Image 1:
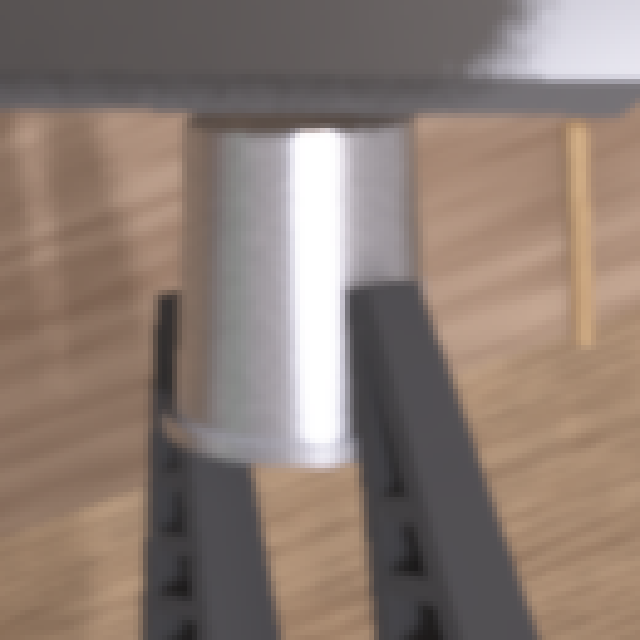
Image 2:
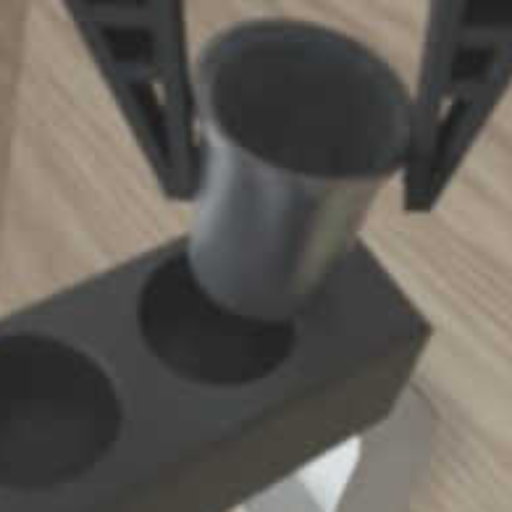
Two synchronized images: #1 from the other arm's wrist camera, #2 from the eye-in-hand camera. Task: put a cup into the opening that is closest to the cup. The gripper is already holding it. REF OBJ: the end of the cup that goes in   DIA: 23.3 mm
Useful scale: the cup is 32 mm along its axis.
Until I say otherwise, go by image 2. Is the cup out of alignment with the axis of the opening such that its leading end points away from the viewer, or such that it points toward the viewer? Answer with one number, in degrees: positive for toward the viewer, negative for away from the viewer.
5
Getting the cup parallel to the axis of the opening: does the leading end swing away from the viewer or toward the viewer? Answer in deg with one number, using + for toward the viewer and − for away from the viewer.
-5
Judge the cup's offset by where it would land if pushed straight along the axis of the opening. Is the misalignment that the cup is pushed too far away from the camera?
Yes
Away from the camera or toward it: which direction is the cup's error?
Away from the camera.
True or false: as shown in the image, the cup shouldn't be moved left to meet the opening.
False
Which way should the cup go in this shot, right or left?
It should go left.
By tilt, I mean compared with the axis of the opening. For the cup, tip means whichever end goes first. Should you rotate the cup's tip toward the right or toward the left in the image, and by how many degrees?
Toward the right, 3°
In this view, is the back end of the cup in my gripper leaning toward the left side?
No
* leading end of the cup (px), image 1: [299, 117]
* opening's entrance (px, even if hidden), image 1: [271, 81]
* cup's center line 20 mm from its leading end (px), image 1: [302, 311]
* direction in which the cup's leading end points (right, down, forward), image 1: [-0.02, -0.95, -0.30]
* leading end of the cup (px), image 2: [264, 260]
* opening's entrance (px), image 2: [219, 314]
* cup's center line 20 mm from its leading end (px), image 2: [289, 165]
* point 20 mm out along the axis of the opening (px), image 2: [230, 234]
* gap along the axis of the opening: 4 mm
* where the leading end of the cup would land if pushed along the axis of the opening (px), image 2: [261, 274]
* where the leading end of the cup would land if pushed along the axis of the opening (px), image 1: [300, 80]
